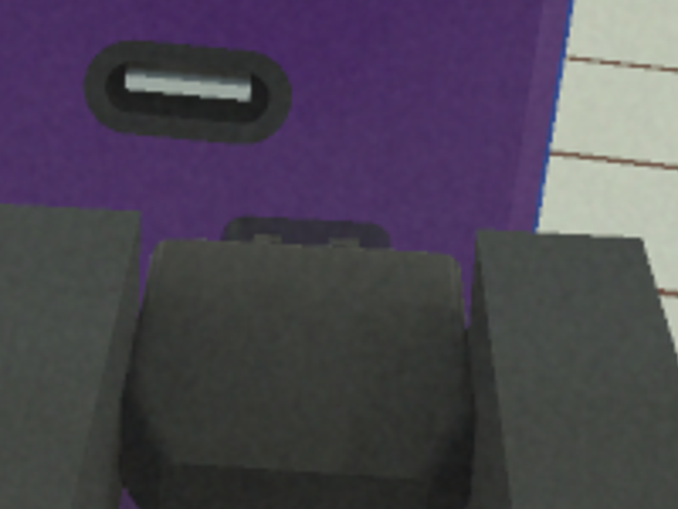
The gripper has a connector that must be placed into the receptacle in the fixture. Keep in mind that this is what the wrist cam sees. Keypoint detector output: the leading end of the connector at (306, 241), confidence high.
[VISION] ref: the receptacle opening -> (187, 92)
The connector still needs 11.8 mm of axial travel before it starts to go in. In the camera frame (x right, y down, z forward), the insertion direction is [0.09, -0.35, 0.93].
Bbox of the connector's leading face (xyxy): [222, 214, 391, 268]
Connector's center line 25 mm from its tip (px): (294, 462)
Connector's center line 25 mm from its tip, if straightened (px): (326, 467)
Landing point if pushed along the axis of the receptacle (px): (299, 161)
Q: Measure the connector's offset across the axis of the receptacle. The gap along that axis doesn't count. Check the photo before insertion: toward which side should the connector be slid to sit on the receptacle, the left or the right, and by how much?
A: The left, 5.8 mm
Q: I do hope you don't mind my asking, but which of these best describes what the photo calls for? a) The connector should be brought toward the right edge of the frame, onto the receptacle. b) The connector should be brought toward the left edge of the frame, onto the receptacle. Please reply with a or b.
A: b
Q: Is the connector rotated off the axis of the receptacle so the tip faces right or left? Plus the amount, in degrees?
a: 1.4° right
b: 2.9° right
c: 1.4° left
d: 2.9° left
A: b
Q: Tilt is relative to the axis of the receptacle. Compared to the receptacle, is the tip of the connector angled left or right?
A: Right.
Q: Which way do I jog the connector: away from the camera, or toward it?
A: toward
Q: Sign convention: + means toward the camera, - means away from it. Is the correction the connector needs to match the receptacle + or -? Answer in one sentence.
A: The correction is +.
